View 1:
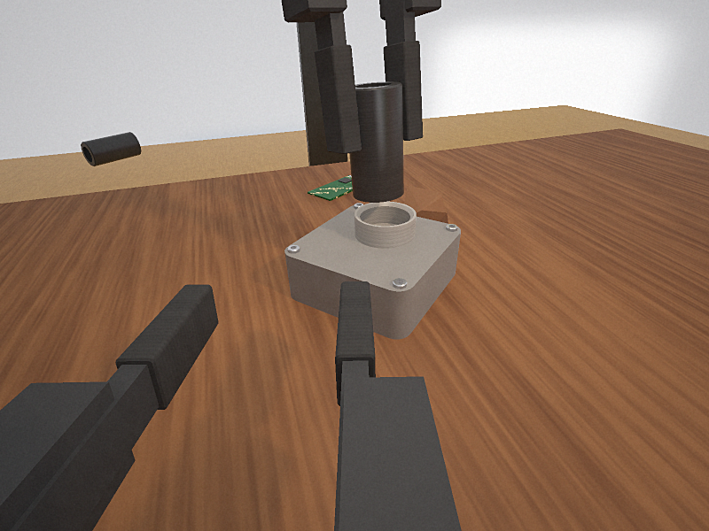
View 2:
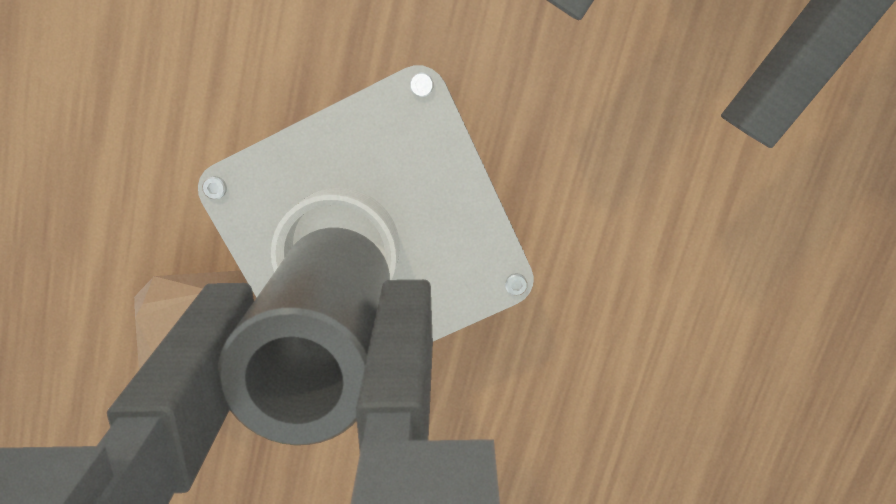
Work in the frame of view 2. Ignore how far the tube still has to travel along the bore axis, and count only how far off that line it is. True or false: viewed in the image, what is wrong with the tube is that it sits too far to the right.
True

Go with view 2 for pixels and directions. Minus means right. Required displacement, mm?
2.5 mm

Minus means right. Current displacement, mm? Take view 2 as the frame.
-2.5 mm

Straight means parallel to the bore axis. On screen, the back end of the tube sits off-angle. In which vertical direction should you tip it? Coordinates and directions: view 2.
Up

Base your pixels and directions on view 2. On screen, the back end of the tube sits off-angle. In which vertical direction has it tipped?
Down

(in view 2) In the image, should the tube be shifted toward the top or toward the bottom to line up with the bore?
Toward the top

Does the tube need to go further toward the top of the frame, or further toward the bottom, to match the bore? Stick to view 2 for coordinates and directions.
Further toward the top

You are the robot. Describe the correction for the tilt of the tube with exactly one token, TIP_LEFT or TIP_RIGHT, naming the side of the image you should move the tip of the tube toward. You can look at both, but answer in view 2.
TIP_RIGHT

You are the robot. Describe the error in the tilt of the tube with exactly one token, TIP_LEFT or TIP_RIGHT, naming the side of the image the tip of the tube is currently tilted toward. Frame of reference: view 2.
TIP_LEFT
